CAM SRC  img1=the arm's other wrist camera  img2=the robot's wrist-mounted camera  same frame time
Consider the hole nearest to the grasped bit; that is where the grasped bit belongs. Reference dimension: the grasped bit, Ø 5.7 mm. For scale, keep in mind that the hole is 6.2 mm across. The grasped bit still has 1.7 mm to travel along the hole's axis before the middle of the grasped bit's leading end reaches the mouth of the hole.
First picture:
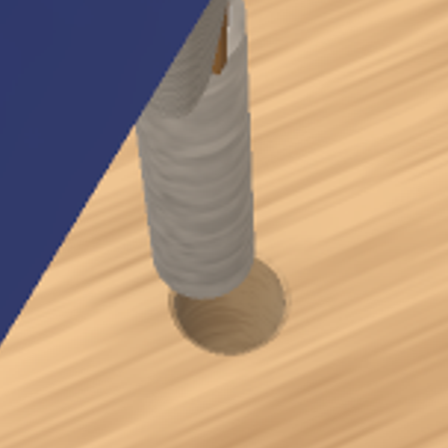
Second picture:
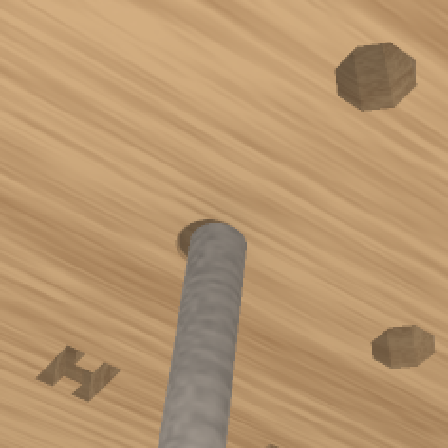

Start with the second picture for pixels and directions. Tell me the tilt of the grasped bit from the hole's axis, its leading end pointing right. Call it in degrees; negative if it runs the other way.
5

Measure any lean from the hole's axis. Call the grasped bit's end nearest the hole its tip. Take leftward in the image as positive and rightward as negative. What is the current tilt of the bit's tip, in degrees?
-5°

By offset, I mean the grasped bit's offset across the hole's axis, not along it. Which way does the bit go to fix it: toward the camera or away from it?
Away from the camera, 2.2 mm.

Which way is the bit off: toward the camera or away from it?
Toward the camera, 2.2 mm.

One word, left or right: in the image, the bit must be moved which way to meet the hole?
left

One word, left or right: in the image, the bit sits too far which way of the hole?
right

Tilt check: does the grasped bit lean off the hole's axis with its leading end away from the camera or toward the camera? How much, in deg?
0 degrees

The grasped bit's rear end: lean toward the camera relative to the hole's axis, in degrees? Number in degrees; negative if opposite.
0
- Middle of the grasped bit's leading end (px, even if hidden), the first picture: (203, 254)
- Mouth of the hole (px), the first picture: (229, 299)
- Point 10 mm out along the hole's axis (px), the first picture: (231, 215)
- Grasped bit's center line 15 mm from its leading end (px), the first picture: (194, 141)
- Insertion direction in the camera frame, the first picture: [0.01, 0.45, 0.89]
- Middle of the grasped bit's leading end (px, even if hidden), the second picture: (218, 239)
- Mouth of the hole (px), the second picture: (209, 244)
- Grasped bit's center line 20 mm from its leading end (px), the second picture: (198, 394)
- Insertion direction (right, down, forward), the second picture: [0.00, -0.68, 0.73]
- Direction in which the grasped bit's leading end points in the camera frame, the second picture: [0.09, -0.68, 0.72]
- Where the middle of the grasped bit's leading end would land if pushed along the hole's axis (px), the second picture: (218, 228)
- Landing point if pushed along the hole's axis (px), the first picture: (203, 268)

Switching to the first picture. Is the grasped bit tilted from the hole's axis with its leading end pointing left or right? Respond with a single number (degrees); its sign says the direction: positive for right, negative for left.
2

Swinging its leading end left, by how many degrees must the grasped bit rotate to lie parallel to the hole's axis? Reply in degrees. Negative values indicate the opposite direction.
2
